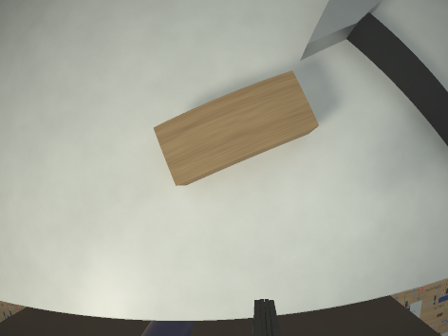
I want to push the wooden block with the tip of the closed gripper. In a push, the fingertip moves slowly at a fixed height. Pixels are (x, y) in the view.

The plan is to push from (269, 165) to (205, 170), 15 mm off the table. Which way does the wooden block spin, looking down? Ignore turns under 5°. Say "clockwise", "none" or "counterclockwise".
clockwise
